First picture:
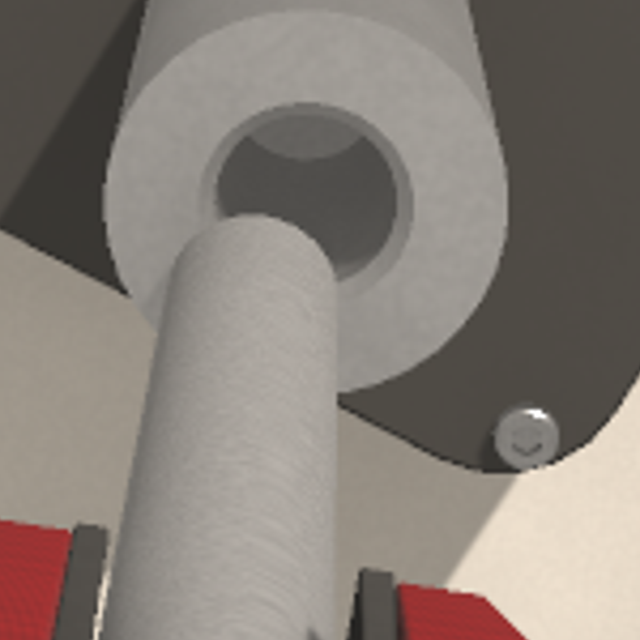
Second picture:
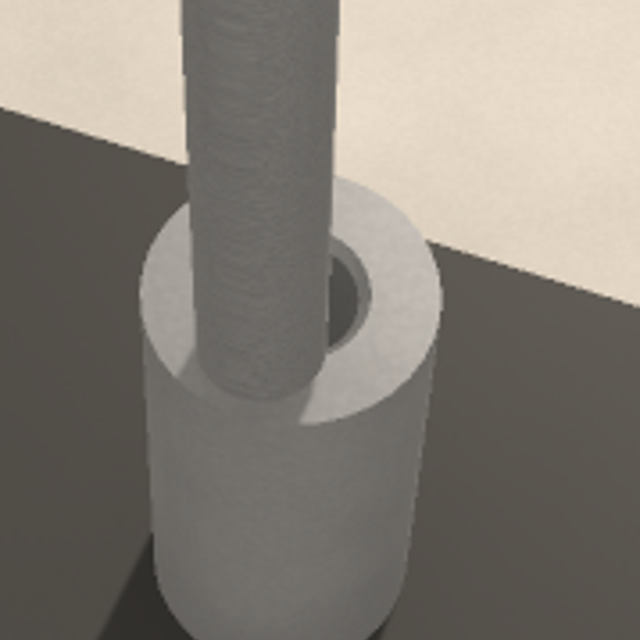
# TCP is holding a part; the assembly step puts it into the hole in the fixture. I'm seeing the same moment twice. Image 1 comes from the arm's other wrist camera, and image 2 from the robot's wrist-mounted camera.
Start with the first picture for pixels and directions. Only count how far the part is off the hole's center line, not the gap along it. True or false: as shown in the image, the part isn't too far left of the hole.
False
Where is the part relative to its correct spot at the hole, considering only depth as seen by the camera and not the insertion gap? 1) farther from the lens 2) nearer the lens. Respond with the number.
1
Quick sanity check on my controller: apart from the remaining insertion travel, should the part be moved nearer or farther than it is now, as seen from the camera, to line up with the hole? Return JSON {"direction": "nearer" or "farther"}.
{"direction": "nearer"}
